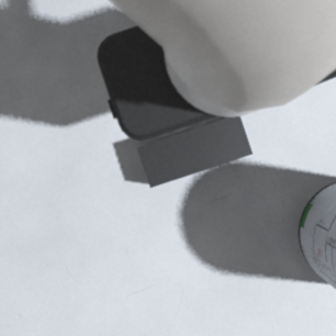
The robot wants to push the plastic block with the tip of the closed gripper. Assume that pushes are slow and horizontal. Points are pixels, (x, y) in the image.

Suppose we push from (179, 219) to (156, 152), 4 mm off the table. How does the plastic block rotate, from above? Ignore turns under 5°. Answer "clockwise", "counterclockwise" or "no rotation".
clockwise
